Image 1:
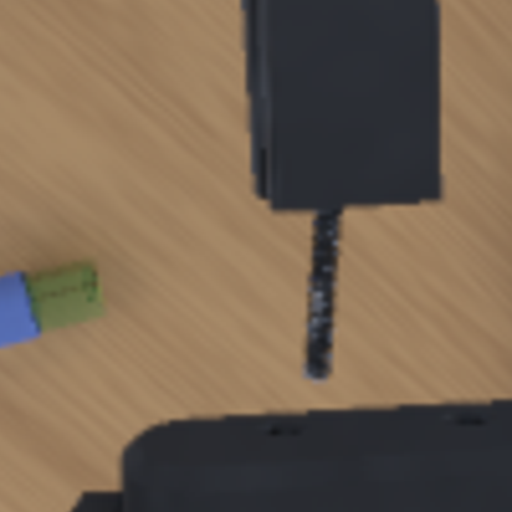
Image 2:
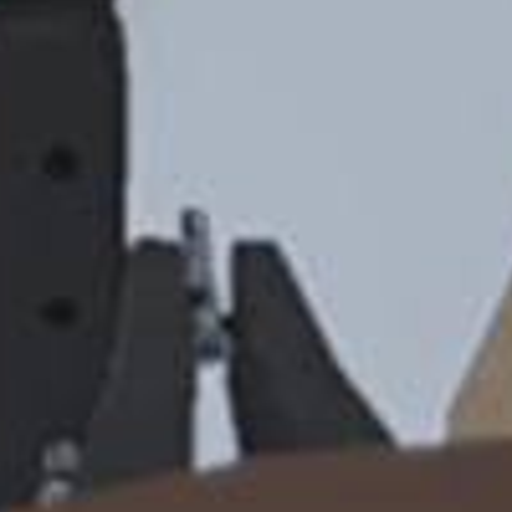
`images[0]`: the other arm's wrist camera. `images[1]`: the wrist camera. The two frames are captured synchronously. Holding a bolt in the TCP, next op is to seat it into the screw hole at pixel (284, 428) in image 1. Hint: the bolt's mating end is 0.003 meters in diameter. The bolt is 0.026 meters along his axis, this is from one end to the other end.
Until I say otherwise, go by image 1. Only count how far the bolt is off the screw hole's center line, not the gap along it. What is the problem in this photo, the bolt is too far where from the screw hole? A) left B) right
B

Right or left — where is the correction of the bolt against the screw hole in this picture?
Left

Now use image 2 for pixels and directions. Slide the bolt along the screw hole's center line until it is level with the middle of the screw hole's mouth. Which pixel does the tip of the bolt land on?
(192, 214)

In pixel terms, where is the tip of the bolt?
(193, 218)

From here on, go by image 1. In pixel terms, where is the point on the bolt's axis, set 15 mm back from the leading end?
(326, 224)

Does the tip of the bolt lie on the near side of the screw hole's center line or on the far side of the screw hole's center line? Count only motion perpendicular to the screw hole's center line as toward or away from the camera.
Far side

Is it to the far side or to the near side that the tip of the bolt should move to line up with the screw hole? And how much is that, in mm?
Near side, 14.1 mm

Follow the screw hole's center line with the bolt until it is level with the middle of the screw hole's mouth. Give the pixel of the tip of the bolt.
(316, 386)

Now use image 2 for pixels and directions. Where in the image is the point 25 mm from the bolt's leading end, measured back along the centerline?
(208, 340)

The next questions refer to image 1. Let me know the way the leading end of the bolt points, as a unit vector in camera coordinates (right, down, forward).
[-0.07, 0.93, 0.36]

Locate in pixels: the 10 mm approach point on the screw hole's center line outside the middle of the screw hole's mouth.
(283, 318)

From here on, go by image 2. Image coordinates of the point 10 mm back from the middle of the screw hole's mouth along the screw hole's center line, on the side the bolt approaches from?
(61, 199)

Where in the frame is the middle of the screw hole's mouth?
(62, 164)

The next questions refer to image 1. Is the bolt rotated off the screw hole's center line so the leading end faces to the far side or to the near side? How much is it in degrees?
Near side, 1 degree

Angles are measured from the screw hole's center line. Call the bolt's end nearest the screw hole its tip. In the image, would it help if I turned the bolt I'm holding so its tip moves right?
Yes

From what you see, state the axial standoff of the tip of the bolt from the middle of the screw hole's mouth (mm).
0.9 mm

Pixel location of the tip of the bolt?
(316, 377)

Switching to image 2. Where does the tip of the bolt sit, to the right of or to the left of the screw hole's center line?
Right

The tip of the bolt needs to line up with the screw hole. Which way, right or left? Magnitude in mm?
Left, 12.9 mm
